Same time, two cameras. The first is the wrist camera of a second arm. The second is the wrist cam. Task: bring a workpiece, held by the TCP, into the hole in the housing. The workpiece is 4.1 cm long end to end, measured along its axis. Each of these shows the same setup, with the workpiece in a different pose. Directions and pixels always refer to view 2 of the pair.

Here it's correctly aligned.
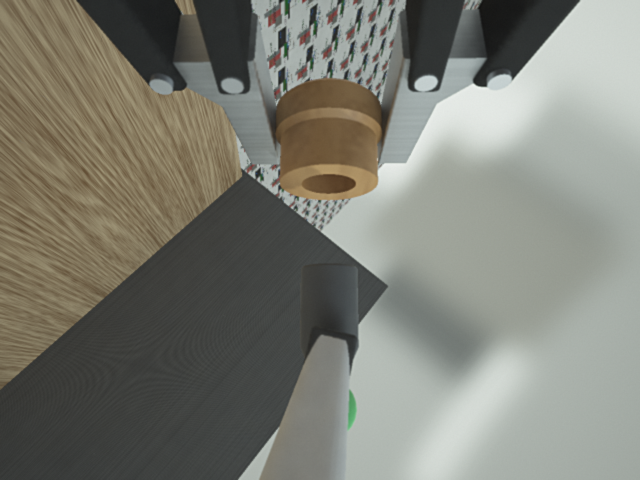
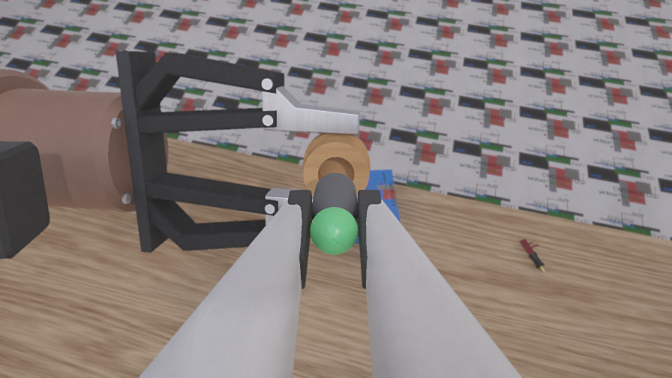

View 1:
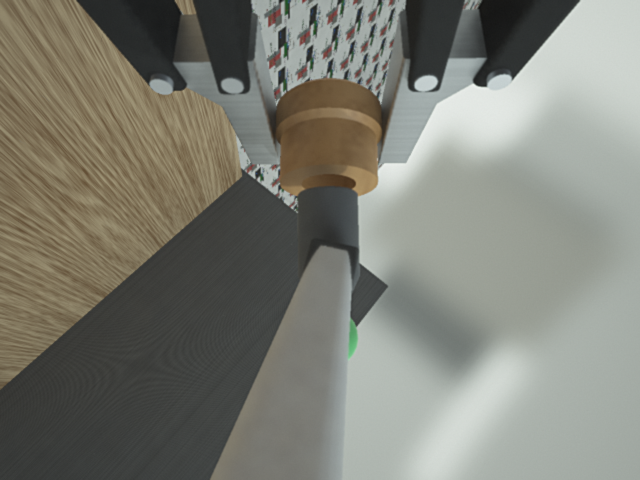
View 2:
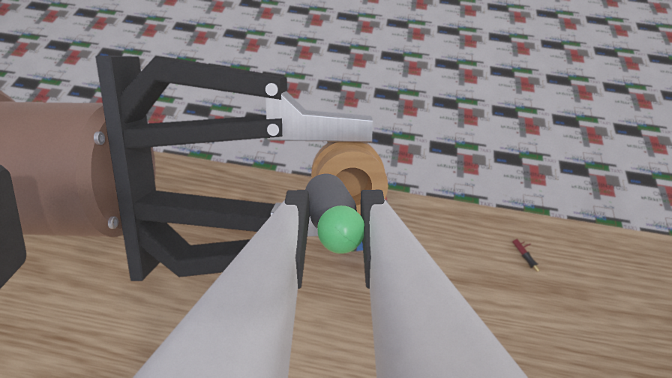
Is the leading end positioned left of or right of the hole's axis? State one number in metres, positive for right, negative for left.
-0.0102

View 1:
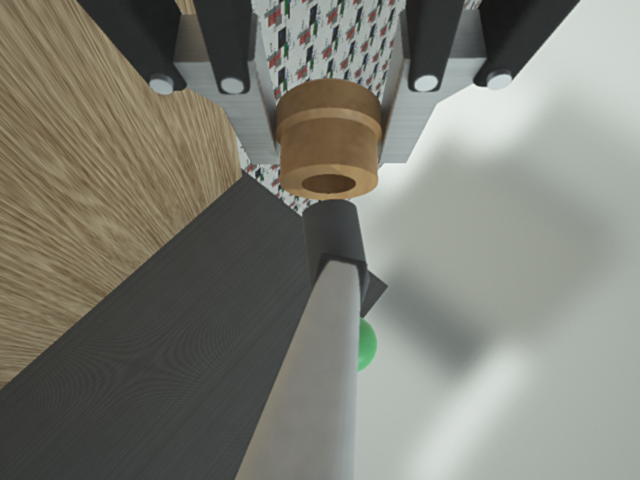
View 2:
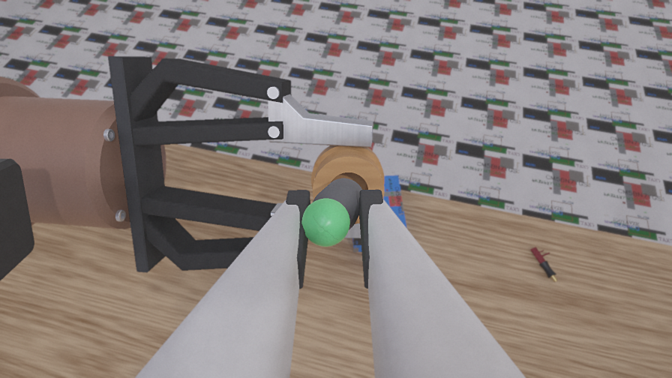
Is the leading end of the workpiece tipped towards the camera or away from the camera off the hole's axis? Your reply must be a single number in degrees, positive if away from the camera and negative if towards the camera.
8
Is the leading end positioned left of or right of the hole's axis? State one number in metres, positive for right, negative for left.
-0.0017

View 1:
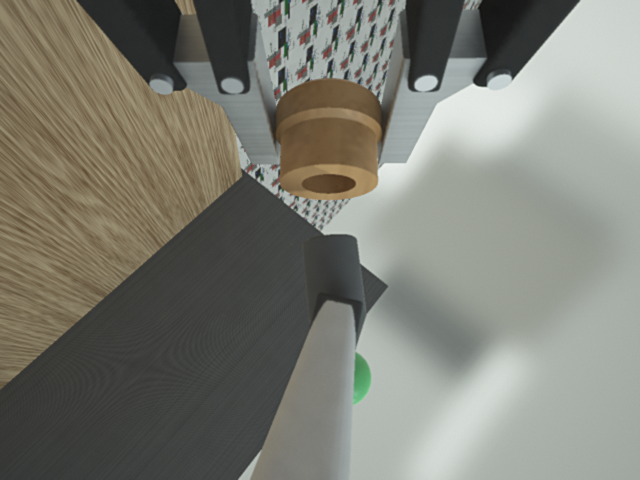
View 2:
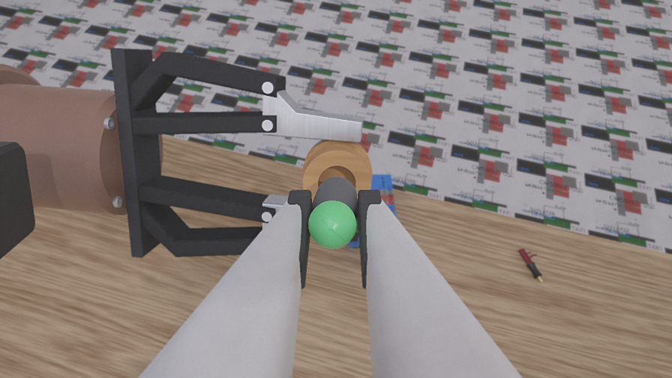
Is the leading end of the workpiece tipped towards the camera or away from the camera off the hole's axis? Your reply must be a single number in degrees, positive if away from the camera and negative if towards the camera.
6
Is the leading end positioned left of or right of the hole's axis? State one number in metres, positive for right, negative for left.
0.0000

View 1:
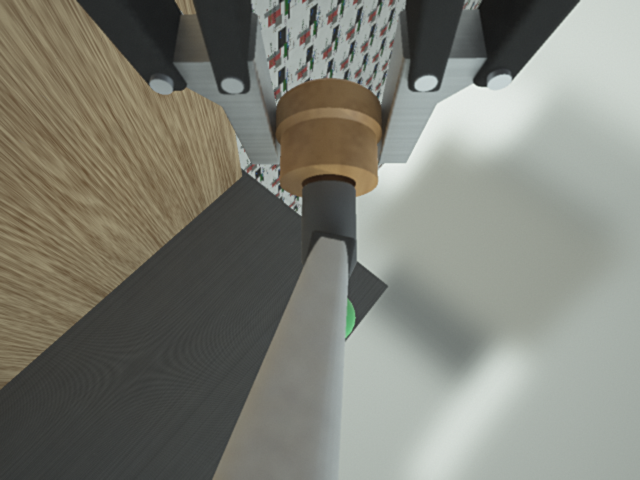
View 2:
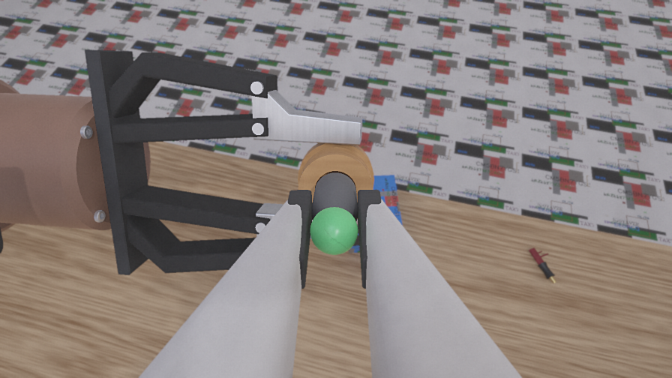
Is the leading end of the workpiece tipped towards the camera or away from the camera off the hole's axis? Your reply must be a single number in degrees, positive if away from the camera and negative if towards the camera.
0
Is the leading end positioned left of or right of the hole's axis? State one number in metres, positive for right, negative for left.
0.0000
